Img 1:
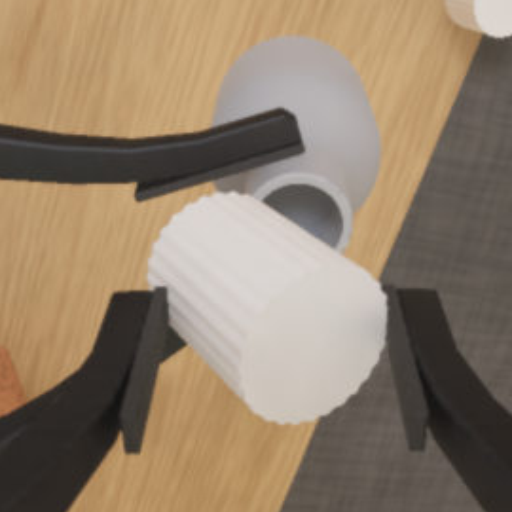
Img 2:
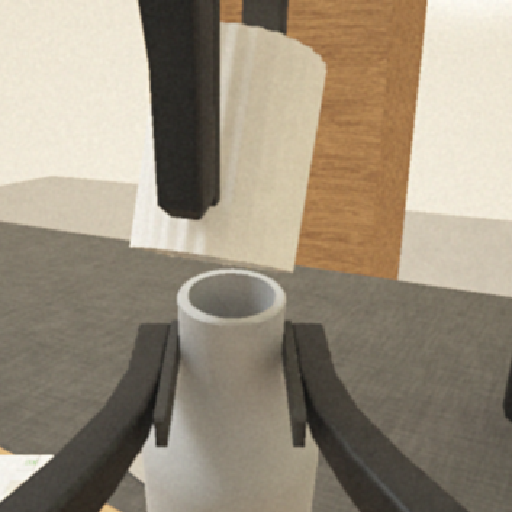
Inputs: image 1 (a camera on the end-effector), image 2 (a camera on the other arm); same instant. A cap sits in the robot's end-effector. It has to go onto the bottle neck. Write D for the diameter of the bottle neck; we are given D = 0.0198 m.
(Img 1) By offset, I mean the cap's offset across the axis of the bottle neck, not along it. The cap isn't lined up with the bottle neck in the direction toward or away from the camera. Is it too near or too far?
Too far

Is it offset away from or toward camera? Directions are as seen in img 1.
Away

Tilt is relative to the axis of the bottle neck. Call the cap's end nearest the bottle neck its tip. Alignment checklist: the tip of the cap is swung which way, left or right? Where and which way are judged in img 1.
left

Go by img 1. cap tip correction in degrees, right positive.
31

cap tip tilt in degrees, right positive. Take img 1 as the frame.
-31

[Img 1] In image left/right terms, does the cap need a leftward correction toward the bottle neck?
No
